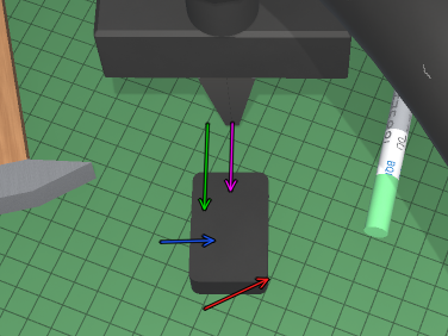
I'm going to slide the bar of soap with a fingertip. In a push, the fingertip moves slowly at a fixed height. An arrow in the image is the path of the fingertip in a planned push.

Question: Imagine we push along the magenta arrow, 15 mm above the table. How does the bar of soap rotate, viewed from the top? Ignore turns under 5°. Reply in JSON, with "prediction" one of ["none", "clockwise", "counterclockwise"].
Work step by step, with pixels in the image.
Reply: The push goes from (232, 122) to (230, 190).
In the image, it goes mostly down.
The center of mass is at (230, 232).
The push's line passes through the center of mass.
Pushing down, through the center of mass, slides it with almost no turn.
Answer: {"prediction": "none"}
